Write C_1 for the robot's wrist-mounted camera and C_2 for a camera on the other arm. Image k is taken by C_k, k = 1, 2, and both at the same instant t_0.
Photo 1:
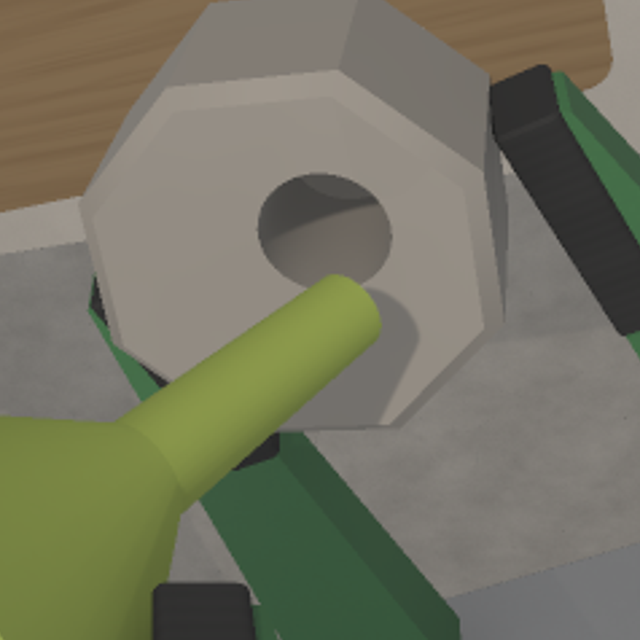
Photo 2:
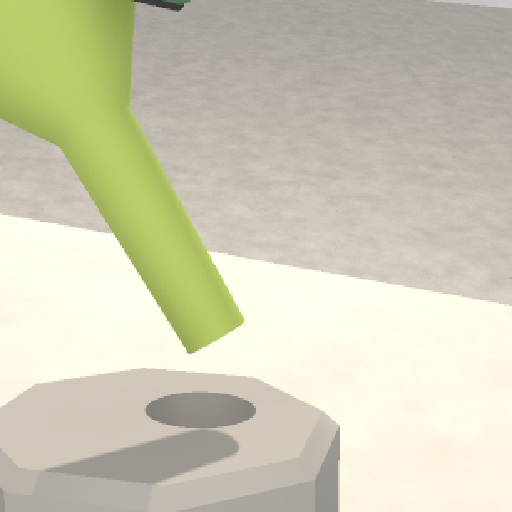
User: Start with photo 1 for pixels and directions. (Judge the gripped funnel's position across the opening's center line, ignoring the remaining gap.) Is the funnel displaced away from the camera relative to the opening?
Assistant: Yes
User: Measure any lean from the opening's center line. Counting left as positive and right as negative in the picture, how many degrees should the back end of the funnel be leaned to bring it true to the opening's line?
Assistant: -29°
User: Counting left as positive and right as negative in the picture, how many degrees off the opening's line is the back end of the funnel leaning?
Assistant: 29°
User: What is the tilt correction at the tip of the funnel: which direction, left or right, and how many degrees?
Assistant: Left, 29°
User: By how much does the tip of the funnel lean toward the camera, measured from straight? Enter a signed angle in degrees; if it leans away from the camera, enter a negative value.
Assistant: 11°
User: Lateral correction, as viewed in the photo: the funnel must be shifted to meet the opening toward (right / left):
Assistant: Left
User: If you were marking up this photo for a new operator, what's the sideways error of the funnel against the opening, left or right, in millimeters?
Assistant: Right, 4.0 mm
